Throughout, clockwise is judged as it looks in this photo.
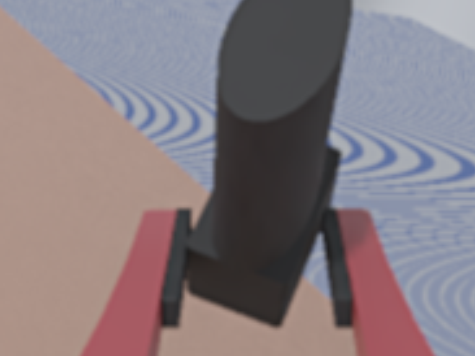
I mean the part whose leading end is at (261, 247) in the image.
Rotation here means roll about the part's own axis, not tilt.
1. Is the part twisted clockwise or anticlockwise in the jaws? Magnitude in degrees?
Clockwise, 22°
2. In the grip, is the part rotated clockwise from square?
Yes
